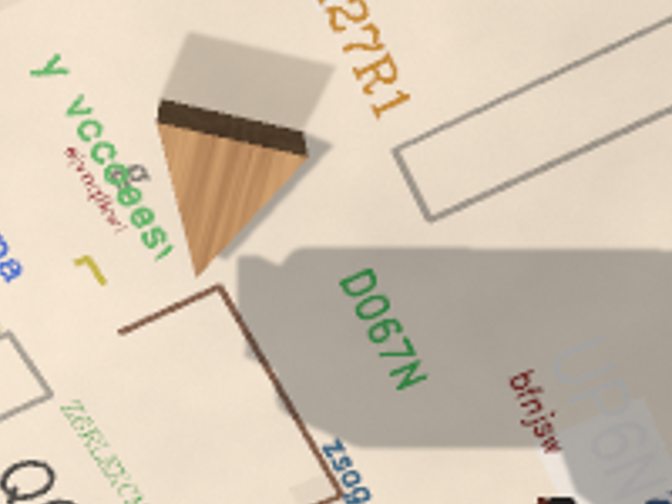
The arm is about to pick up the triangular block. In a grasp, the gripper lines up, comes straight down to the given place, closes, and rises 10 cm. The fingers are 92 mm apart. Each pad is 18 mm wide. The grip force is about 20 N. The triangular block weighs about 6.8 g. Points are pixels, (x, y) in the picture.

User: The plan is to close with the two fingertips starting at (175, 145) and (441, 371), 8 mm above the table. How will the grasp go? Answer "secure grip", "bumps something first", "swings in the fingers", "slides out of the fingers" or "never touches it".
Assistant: bumps something first
